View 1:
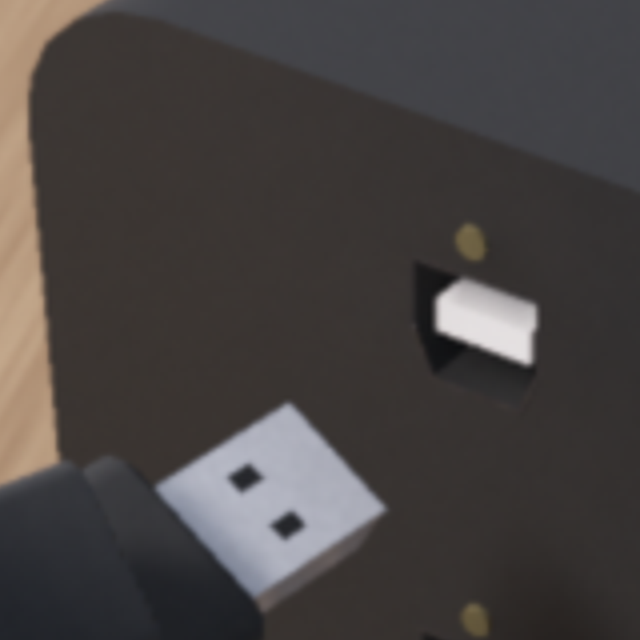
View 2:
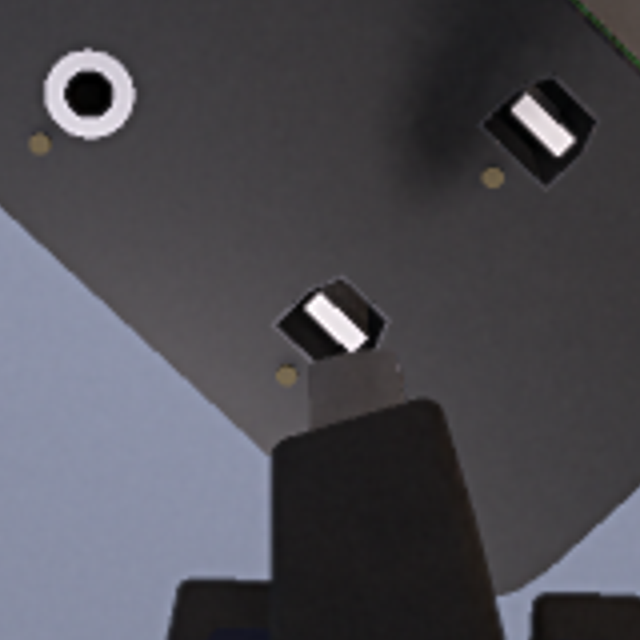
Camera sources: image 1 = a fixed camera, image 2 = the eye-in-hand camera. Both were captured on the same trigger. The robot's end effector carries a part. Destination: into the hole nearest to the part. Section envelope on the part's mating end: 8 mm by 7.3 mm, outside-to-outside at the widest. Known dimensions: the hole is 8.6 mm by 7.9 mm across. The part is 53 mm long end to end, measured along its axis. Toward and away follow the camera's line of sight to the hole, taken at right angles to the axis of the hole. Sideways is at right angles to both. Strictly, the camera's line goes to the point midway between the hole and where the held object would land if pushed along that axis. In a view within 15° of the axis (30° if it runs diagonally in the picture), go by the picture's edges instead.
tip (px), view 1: [318, 487]
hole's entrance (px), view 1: [475, 337]
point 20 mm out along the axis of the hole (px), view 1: [263, 512]
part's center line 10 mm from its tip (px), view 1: [188, 572]
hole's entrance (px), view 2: [335, 327]
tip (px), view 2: [362, 390]
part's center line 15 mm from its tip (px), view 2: [378, 516]
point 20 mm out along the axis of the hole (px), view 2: [326, 445]
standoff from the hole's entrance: 14 mm
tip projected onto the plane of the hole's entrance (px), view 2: [364, 316]
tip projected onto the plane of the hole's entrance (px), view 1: [460, 369]
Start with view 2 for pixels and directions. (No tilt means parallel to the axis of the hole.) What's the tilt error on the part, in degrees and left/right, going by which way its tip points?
5° left
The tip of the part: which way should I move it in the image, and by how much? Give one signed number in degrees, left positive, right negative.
-5°
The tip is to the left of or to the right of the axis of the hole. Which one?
right
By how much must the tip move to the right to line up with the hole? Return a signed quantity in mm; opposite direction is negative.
-3
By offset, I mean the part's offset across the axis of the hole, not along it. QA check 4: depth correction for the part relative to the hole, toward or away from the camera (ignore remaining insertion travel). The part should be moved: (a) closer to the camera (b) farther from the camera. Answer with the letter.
b
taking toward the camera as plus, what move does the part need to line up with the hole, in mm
-1 mm
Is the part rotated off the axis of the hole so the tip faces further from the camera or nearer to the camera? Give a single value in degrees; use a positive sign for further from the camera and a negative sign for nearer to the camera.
-5
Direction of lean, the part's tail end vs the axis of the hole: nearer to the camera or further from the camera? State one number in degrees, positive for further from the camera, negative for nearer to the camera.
5
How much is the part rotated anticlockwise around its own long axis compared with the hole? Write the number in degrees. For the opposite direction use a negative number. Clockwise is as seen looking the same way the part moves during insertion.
-29
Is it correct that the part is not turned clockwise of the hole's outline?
No
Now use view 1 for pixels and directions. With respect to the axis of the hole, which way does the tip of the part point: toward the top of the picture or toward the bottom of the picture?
down
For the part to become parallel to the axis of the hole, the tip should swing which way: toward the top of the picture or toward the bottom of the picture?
up
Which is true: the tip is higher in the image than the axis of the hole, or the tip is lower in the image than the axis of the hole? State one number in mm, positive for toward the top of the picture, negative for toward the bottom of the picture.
-1
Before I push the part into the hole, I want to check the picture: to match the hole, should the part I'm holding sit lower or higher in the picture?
higher
